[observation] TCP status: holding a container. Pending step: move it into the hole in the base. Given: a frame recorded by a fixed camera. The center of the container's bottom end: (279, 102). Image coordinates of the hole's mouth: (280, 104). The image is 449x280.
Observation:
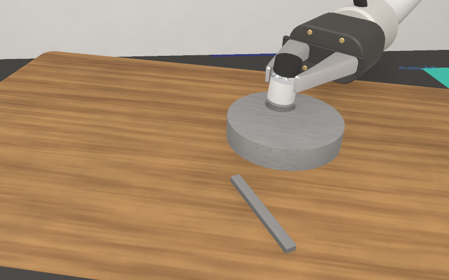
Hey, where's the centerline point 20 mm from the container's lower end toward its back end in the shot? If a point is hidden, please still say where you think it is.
(283, 82)
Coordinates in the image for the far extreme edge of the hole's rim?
(281, 97)
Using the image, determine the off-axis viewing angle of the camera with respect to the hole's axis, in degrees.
63
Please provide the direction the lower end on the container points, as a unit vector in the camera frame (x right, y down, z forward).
[-0.13, 0.82, 0.56]
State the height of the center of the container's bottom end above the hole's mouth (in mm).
1
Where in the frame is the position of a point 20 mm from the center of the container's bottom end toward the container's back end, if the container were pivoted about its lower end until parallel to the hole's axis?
(281, 82)
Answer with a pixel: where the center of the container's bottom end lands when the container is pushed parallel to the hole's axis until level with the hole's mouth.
(279, 103)
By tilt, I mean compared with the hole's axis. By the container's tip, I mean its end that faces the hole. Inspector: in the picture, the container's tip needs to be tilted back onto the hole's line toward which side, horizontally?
Right
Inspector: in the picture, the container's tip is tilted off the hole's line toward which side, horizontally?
Left
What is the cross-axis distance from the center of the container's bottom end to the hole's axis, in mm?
2
